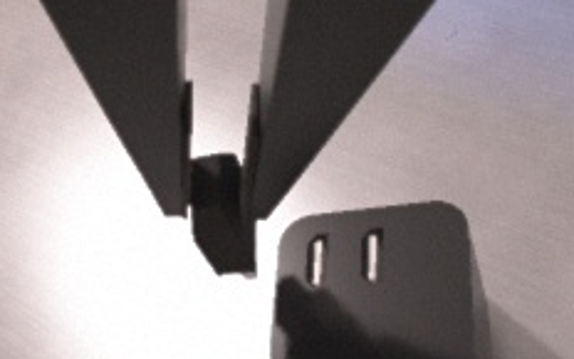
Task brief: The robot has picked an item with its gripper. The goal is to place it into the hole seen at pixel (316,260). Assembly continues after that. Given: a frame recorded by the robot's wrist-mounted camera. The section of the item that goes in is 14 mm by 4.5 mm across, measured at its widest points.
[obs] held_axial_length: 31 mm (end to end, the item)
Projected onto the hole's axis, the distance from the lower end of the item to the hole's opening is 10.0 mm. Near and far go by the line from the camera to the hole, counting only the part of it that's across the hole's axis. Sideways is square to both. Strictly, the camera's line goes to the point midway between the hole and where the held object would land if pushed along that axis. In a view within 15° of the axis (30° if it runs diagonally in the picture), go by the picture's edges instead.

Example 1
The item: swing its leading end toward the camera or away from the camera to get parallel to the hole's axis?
toward
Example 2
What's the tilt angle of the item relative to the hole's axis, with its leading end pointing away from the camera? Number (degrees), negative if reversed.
+5.2
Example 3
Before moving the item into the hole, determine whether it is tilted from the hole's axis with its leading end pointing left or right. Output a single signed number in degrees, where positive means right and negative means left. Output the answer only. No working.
-0.4
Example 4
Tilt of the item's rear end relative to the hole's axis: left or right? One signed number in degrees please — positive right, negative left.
+0.4
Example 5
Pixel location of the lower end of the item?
(248, 253)
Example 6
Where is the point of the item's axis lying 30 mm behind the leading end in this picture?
(205, 182)
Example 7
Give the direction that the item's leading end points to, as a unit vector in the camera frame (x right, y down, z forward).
[0.30, 0.49, 0.82]
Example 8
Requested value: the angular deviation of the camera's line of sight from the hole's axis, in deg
35.7°
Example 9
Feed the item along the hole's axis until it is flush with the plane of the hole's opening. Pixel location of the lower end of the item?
(262, 276)
